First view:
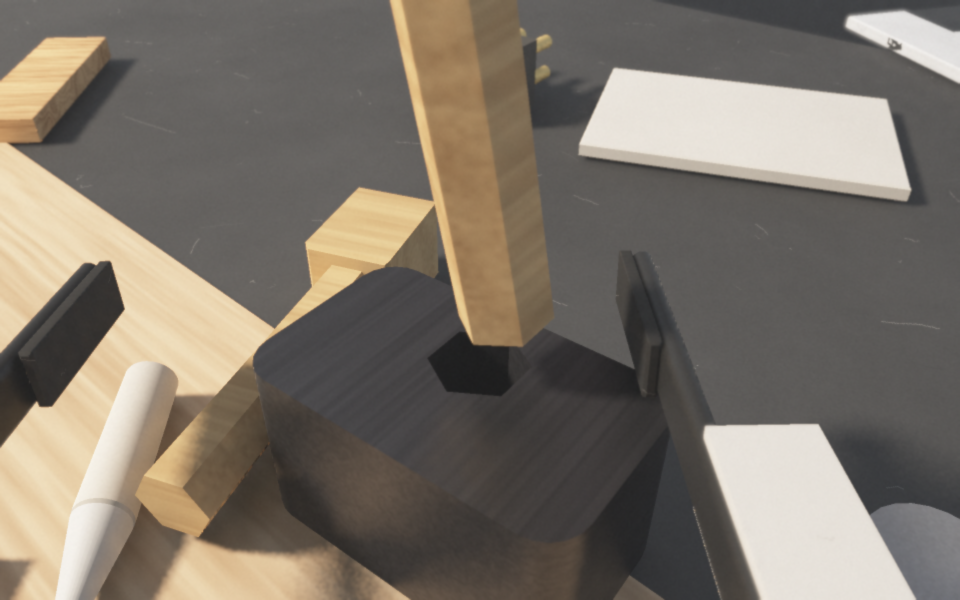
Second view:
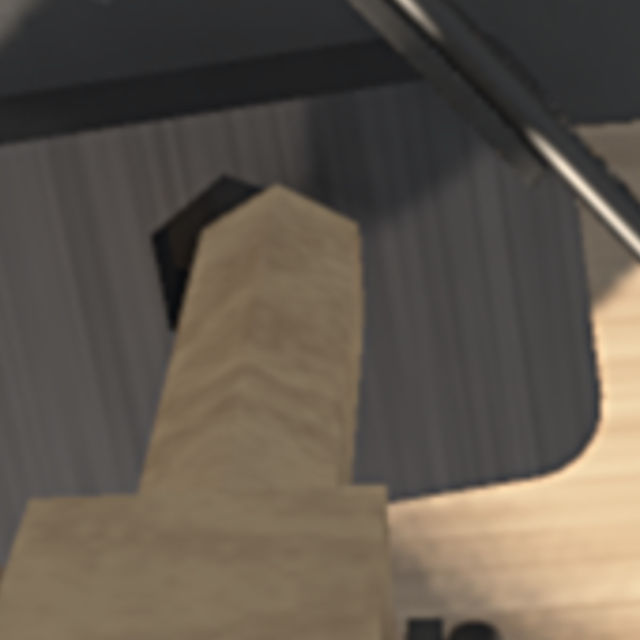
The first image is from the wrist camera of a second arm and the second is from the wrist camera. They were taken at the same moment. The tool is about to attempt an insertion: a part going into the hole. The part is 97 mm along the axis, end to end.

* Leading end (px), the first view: (506, 316)
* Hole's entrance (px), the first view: (479, 362)
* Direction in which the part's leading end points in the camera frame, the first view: [0.15, 0.76, 0.63]
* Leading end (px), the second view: (284, 270)
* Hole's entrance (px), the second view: (241, 269)
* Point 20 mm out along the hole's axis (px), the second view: (242, 319)
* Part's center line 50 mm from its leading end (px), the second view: (245, 521)
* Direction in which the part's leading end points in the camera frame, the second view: [-0.05, -0.52, 0.85]
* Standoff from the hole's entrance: 10.7 mm
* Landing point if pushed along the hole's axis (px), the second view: (282, 246)
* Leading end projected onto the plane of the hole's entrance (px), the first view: (504, 367)
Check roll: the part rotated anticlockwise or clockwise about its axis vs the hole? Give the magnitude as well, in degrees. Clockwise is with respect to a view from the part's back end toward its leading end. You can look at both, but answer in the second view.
Clockwise, 5.7°
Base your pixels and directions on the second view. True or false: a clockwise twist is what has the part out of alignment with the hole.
True
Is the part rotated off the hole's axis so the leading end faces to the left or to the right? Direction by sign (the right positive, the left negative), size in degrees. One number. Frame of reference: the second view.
+4.6
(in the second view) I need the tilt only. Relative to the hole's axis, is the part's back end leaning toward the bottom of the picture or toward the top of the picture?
Down
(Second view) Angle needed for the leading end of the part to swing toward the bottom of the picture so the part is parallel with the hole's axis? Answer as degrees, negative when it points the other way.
+8.0
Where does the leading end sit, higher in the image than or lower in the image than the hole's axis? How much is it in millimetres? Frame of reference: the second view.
Higher, 2.0 mm
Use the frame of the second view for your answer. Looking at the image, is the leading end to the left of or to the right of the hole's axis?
Right
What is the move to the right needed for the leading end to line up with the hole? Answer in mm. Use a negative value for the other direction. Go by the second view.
-3.8
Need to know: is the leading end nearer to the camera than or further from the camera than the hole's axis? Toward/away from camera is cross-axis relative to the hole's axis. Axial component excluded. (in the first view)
Nearer
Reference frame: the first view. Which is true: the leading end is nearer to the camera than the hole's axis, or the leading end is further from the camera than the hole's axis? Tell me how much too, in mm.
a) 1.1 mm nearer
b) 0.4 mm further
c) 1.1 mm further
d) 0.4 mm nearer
a
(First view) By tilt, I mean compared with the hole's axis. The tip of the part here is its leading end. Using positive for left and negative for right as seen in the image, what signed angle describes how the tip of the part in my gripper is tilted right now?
-8.9°
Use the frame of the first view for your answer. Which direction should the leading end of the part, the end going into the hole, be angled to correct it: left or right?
left
